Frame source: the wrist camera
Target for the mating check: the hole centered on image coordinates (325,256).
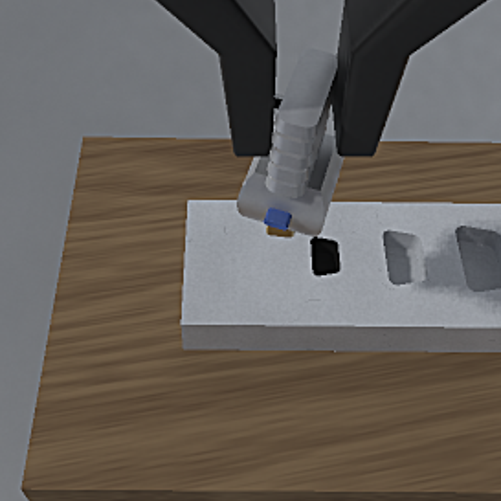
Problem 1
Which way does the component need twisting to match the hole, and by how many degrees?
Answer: Counterclockwise, 18°

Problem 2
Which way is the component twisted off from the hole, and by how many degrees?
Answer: Clockwise, 18°

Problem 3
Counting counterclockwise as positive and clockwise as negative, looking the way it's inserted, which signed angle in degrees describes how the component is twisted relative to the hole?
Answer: -18°

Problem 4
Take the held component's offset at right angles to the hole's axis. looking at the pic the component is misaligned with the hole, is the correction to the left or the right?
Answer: to the right

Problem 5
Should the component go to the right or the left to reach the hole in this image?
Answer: The right

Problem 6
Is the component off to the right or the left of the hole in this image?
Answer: The left

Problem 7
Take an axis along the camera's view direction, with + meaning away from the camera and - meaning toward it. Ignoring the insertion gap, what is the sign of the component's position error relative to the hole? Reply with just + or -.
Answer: -

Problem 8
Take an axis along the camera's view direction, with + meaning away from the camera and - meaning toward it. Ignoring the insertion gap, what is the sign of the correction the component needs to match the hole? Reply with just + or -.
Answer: +

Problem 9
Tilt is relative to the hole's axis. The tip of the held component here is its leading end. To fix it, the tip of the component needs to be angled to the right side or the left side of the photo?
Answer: It needs to be angled to the right side.
